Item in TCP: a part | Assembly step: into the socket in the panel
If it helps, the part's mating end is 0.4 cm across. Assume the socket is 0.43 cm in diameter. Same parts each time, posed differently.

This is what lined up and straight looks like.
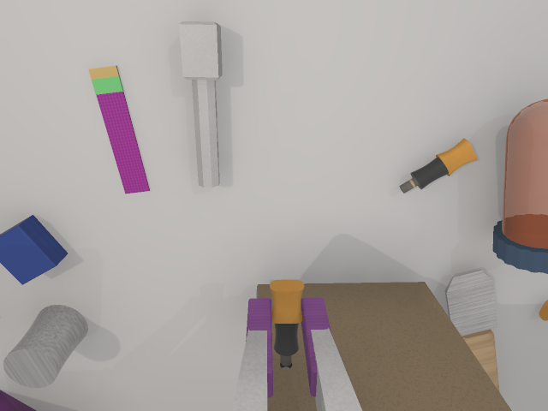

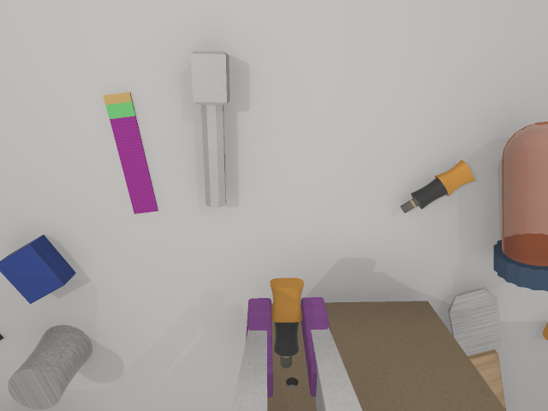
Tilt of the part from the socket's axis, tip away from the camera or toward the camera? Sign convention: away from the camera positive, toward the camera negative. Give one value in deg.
-0.5

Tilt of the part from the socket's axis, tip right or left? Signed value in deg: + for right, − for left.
-0.1

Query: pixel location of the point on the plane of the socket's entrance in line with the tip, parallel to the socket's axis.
[286, 382]

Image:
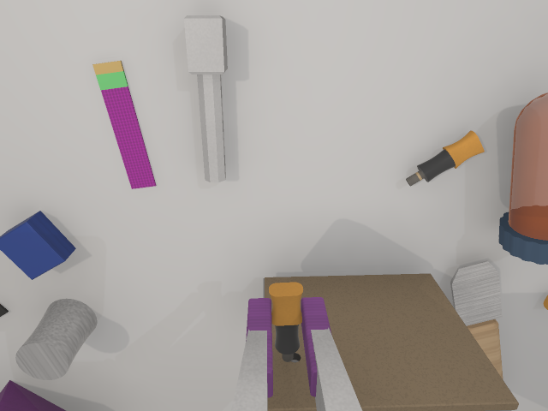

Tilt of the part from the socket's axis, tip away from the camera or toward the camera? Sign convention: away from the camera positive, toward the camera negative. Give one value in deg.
4.5

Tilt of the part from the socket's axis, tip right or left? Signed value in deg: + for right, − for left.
1.1

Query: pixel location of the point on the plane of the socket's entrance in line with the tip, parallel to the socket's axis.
[287, 358]

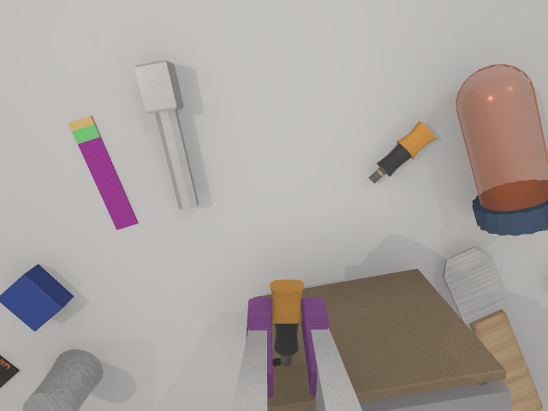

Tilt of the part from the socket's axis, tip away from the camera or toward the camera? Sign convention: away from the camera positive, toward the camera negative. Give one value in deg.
8.4

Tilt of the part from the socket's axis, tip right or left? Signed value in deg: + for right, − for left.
-9.5

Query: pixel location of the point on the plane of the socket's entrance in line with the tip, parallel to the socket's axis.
[286, 363]

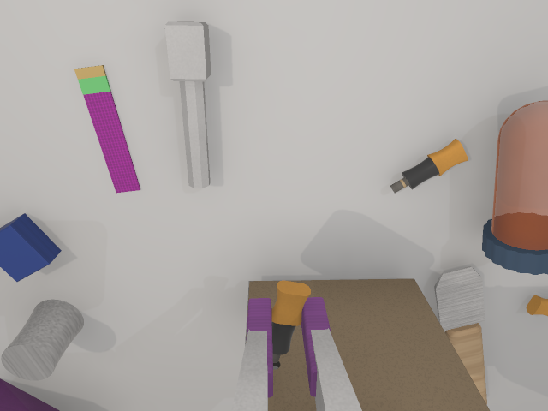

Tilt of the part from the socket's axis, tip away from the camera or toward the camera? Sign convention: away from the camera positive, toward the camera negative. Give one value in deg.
0.2

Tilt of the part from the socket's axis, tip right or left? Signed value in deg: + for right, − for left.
-11.8

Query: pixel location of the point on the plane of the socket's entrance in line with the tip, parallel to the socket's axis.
[273, 367]

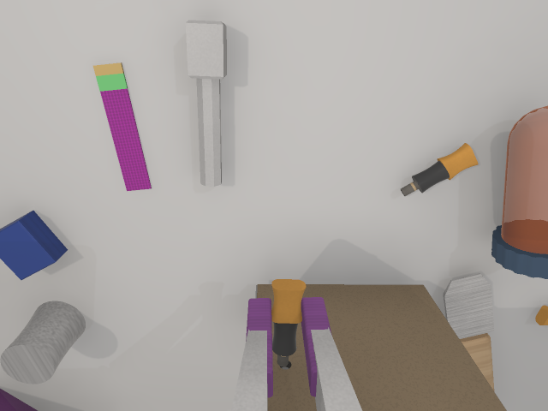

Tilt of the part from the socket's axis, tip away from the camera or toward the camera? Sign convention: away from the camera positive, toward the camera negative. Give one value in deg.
-1.3

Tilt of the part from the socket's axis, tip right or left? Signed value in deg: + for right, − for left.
-1.9

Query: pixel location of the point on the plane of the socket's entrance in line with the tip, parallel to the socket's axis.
[282, 366]
